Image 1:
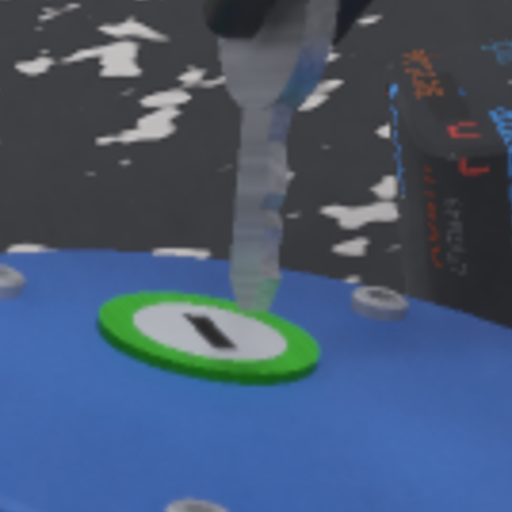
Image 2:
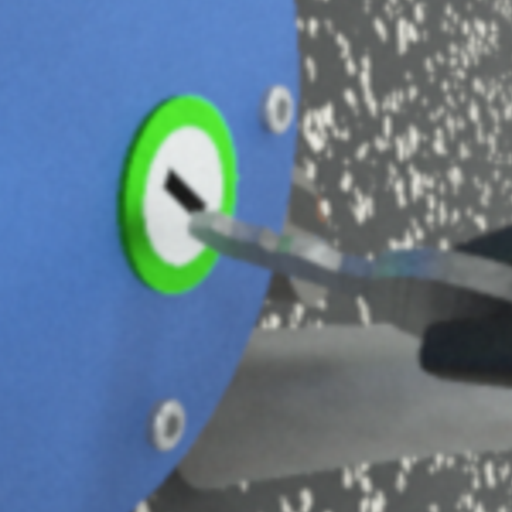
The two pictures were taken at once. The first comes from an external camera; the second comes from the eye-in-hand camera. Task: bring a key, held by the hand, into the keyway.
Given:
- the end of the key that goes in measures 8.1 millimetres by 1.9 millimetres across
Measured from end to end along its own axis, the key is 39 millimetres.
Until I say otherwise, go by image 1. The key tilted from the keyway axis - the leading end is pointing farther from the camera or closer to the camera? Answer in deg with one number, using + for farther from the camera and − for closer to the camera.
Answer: -19
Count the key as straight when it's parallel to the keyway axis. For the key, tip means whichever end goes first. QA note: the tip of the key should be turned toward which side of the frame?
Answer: Left
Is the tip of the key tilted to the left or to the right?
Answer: The tip is tilted to the right.
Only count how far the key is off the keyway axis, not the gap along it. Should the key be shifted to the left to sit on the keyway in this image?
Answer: Yes
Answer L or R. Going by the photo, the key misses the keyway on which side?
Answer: R
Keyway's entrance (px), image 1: [209, 332]
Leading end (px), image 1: [253, 311]
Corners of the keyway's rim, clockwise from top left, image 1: [180, 314], [206, 315], [239, 350], [213, 349]
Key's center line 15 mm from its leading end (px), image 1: [266, 148]
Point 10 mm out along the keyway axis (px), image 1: [228, 230]
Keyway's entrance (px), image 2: [184, 196]
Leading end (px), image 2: [191, 224]
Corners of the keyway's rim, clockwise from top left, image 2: [169, 165], [207, 204], [199, 225], [160, 188]
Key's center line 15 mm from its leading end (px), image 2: [334, 268]
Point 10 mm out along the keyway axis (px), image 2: [269, 206]
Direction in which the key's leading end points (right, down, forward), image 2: [-0.91, -0.31, 0.27]
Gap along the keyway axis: 3 mm
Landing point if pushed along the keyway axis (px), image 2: [169, 221]
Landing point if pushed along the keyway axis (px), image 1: [248, 338]
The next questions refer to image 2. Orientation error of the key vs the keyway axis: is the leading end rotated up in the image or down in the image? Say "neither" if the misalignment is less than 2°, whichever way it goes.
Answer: Up
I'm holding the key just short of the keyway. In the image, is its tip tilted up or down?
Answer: Up
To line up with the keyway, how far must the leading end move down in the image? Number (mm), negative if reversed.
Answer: -3
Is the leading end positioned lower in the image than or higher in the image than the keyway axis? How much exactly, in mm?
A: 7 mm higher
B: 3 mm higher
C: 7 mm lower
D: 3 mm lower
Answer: D
